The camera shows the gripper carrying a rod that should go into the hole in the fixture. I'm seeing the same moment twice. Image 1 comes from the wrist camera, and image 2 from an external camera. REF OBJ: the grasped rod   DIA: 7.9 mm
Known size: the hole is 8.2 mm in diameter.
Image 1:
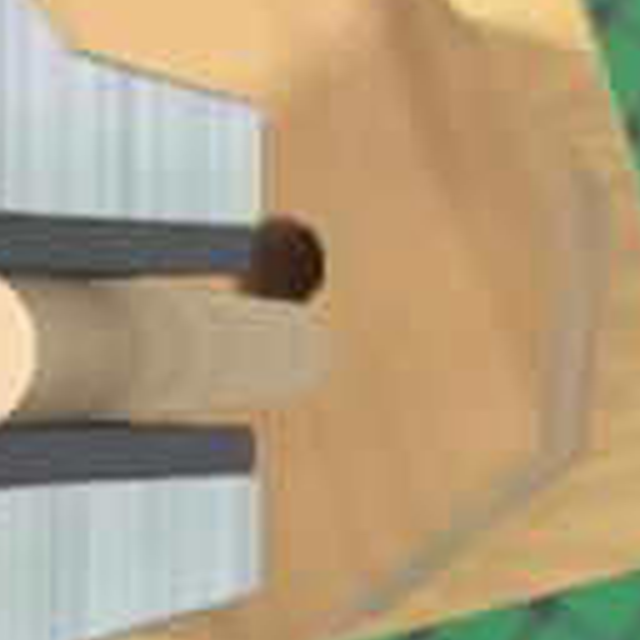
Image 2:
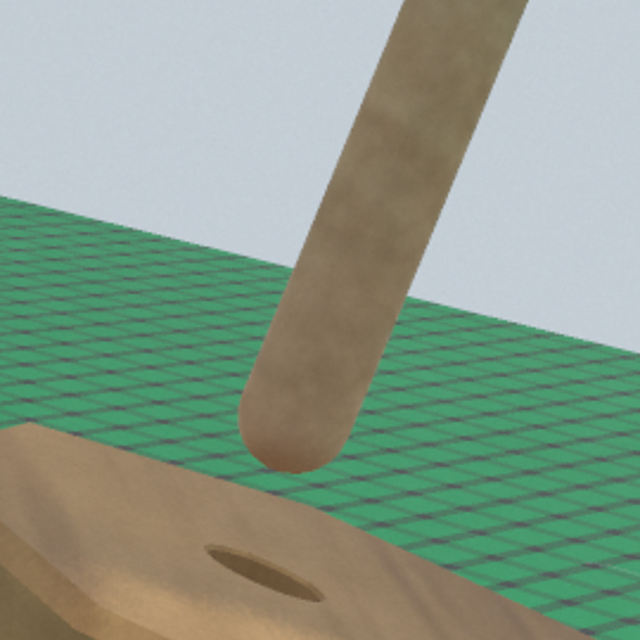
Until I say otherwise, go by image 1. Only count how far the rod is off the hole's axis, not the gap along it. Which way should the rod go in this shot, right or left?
It should go left.

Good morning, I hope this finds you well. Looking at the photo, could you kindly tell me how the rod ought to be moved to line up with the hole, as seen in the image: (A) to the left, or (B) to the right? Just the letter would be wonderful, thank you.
A

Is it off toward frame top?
No

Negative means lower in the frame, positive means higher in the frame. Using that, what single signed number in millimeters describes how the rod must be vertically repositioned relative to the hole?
+8 mm

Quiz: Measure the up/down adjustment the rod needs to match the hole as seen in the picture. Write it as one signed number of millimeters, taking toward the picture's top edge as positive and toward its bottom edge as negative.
+8 mm

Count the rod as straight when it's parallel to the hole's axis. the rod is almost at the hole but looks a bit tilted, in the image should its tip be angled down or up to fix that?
its tip should be angled down.

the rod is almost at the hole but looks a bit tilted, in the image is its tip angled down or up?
its tip is angled up.

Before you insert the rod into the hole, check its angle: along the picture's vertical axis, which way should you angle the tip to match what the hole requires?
Down
